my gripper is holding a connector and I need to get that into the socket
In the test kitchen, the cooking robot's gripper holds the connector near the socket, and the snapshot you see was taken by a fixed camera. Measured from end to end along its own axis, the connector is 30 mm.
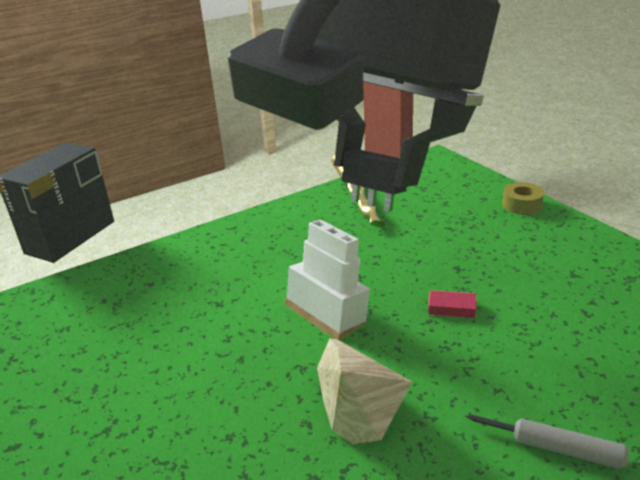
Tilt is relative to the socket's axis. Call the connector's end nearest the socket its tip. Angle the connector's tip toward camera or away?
away
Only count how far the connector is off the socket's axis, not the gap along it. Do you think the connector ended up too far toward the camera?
No
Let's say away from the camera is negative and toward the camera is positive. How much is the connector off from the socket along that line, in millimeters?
-11 mm
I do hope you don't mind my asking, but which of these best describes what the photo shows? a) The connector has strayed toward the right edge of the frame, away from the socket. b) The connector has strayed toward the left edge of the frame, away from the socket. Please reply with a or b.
a
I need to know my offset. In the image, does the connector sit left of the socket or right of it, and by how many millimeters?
Right of it, 20 mm
